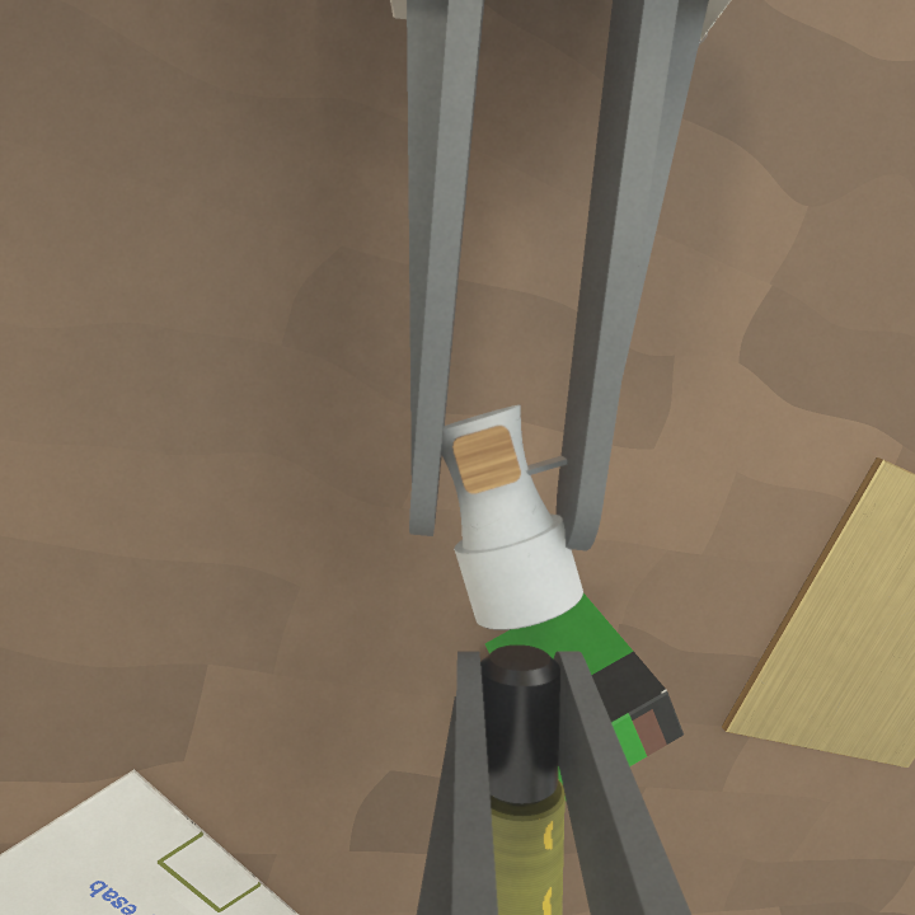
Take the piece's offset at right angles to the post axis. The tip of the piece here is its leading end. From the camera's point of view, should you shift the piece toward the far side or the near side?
The near side
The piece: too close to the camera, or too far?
Too far
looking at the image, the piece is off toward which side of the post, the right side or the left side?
the right side
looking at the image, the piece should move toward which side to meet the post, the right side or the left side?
the left side
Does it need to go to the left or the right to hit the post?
left
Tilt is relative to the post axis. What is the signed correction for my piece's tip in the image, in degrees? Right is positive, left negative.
-16.7°
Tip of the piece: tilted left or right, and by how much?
Right by 16.7°
